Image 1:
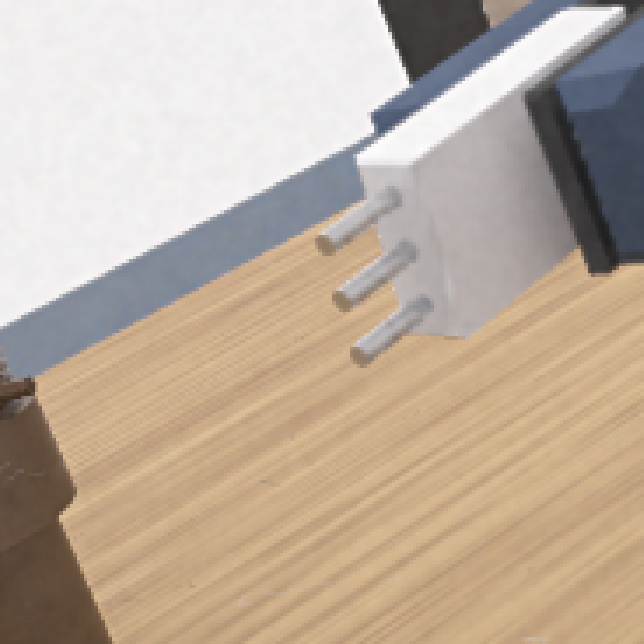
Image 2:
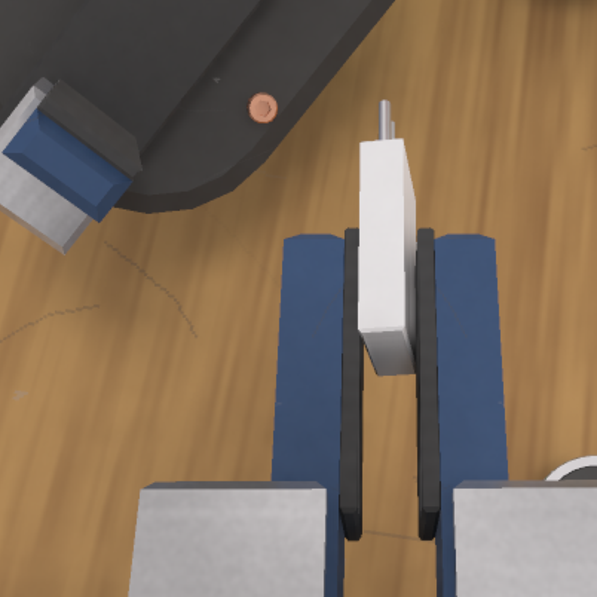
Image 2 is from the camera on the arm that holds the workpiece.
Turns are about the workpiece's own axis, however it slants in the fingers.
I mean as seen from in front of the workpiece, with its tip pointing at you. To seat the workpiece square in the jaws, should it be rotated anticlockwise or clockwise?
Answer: Anticlockwise
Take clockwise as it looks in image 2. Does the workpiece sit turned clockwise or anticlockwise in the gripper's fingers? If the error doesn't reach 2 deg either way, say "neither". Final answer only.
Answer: Anticlockwise
